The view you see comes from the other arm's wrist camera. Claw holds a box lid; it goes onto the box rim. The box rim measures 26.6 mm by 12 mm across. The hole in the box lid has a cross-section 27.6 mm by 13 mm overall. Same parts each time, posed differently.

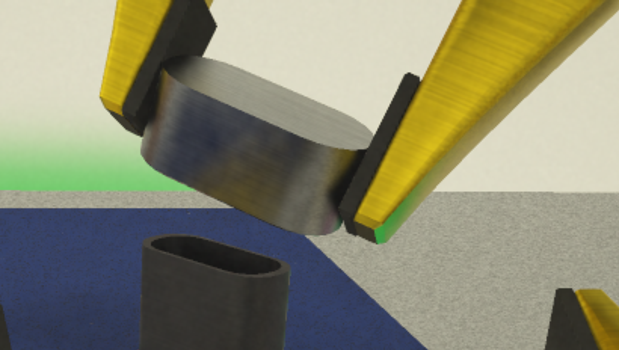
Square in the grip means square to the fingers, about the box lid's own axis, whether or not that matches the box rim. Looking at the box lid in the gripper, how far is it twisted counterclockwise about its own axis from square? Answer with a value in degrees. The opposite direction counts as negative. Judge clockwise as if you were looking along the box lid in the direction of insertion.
0

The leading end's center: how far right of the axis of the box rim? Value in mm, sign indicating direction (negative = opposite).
3

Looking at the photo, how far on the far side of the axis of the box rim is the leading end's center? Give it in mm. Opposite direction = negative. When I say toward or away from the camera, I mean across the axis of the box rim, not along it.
-10

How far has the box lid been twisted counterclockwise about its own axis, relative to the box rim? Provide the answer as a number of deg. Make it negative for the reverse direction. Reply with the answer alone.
19
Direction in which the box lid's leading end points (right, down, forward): [-0.28, 0.81, 0.52]

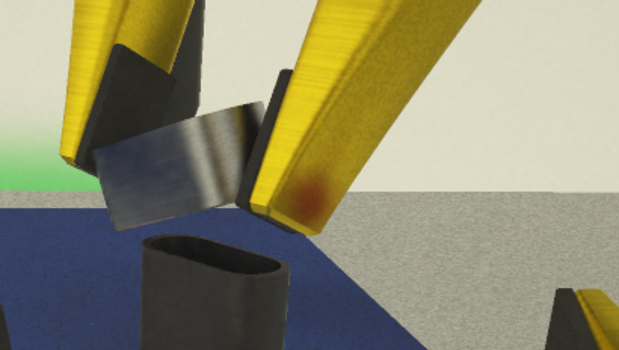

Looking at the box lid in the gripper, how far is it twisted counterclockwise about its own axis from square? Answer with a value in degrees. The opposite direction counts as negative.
1

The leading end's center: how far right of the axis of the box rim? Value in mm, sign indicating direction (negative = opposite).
-3

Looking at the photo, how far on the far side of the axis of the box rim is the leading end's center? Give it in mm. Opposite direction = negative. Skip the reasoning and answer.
2

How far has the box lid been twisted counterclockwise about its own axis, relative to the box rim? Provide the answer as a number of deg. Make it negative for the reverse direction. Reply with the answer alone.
0
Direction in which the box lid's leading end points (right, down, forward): [0.26, 0.95, 0.17]

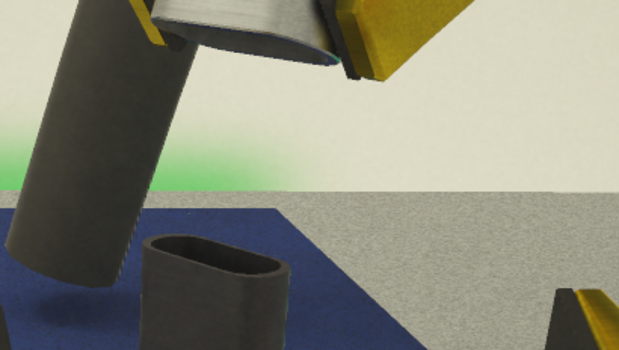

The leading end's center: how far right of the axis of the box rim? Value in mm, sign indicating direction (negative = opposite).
2

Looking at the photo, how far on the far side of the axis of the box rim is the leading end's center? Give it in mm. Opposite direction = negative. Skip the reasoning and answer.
2

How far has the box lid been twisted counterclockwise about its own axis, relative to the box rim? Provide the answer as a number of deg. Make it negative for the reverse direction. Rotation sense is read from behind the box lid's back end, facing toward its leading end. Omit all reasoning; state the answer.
3
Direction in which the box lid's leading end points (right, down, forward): [-0.26, 0.96, 0.13]

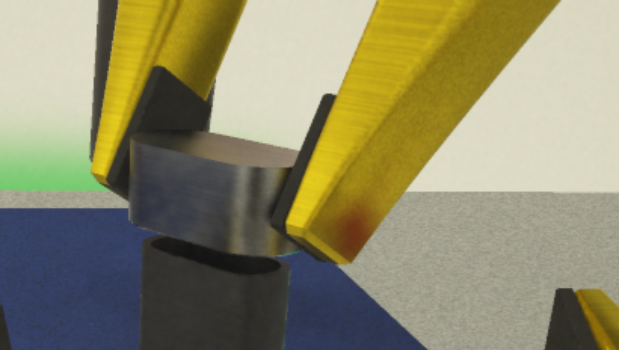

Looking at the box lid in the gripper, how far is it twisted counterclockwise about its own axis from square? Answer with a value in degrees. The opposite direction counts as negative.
0

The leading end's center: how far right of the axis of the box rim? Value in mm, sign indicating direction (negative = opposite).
0

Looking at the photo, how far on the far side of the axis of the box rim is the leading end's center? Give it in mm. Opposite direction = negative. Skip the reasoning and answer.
0

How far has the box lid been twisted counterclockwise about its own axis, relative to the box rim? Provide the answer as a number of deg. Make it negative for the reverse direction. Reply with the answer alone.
0
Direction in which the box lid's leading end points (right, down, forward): [-0.05, 0.93, 0.37]

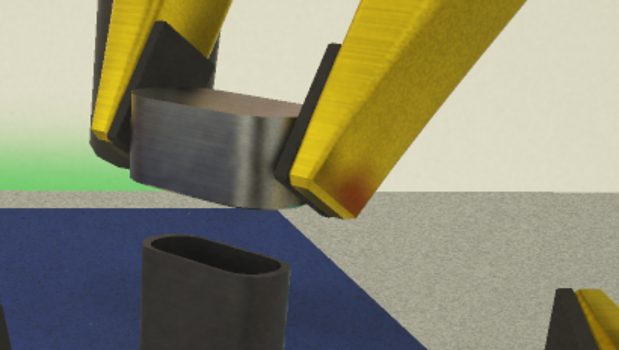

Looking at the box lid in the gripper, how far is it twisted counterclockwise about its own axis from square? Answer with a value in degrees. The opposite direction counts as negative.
0

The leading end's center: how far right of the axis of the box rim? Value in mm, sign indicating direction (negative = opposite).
0

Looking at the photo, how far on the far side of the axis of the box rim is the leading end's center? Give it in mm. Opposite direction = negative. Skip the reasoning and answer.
0

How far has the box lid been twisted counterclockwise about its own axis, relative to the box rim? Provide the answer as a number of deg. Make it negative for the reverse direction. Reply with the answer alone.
0
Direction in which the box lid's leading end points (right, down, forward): [-0.05, 0.93, 0.37]

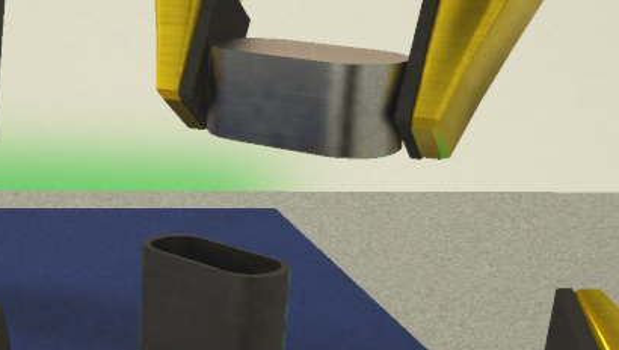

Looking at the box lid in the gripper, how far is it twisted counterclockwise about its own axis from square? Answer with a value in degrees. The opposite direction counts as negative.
-11

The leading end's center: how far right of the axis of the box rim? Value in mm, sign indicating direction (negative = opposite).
12

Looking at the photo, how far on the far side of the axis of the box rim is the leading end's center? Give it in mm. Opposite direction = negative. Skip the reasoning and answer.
3

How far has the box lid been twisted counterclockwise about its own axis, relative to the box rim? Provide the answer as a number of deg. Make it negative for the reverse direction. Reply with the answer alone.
7
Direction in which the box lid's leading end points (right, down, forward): [-0.03, 0.91, 0.40]

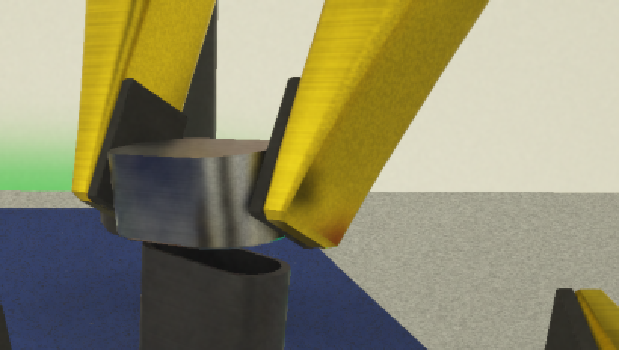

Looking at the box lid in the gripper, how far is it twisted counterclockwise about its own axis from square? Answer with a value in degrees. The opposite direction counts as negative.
-7

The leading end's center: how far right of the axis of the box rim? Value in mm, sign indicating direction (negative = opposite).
-2

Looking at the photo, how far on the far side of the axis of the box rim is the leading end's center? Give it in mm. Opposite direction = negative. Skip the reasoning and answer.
-2

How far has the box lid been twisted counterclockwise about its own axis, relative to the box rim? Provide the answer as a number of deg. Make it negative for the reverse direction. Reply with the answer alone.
-6
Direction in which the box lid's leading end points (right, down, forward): [0.10, 0.95, 0.31]

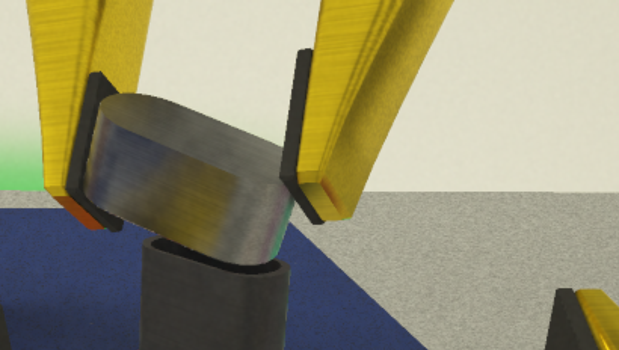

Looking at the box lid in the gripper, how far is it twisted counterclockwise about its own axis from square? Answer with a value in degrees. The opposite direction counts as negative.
1

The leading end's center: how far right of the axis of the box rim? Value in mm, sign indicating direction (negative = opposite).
-6

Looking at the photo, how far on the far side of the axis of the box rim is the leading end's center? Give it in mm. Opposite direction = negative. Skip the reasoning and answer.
-6

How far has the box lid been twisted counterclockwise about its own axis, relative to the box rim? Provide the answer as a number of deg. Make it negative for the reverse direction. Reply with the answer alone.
21
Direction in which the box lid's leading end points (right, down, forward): [-0.26, 0.81, 0.53]
